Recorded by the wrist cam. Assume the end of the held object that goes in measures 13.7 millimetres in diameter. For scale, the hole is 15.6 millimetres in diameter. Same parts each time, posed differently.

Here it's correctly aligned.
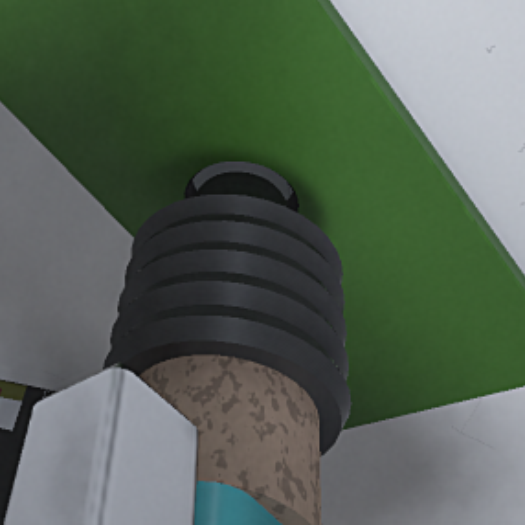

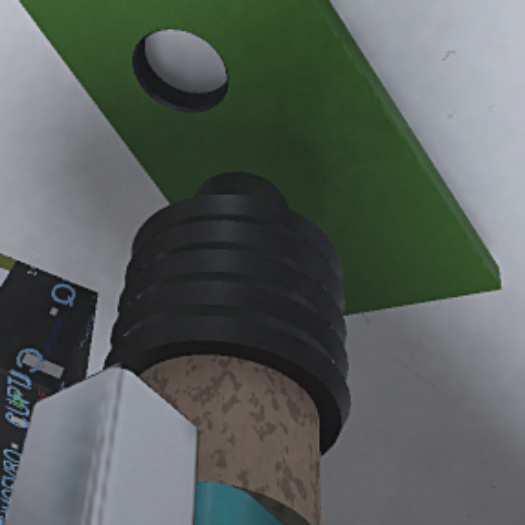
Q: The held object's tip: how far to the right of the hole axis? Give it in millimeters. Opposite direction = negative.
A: 16.0
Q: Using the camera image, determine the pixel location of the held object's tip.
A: (240, 203)
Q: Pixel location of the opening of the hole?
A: (179, 71)

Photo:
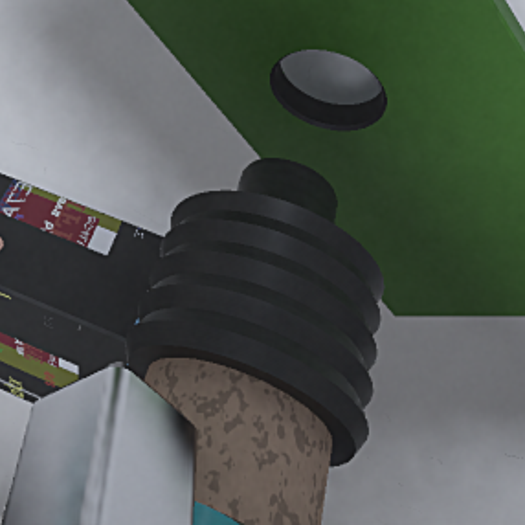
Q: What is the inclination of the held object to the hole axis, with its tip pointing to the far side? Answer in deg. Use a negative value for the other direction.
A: -1
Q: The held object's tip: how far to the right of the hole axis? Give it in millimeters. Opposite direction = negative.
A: -2.2
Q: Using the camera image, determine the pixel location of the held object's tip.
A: (289, 187)
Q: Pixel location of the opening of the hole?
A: (326, 91)

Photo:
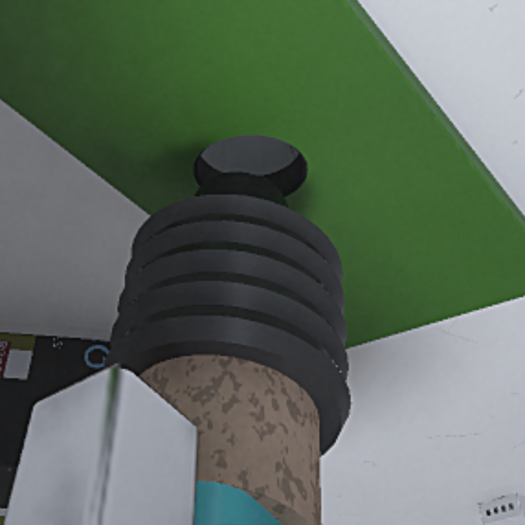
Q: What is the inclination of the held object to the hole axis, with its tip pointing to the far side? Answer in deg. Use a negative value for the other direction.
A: 7
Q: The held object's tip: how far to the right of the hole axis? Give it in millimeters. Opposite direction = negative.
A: -1.5
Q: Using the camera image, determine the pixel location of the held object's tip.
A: (240, 203)
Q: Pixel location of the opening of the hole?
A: (250, 171)

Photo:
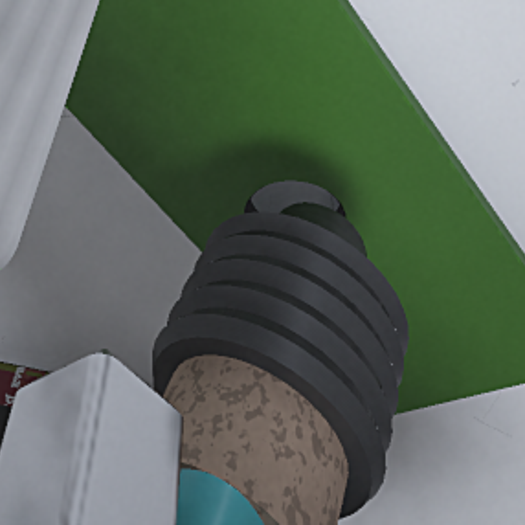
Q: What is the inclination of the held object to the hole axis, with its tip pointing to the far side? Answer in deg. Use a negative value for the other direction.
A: 5
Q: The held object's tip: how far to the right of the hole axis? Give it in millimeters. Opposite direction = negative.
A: 3.9
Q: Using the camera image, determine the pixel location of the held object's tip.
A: (320, 239)
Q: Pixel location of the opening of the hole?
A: (294, 217)

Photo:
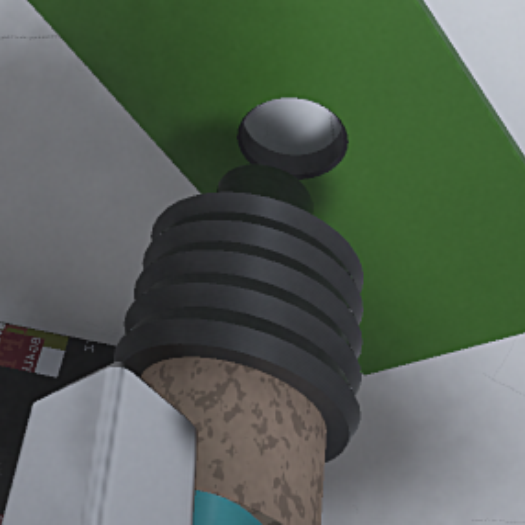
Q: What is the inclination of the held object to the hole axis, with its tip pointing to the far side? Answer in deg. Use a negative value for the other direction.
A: -4
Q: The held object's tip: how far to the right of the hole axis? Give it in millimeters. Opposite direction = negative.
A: -3.7
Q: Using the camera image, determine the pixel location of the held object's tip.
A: (265, 195)
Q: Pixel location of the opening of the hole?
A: (292, 140)
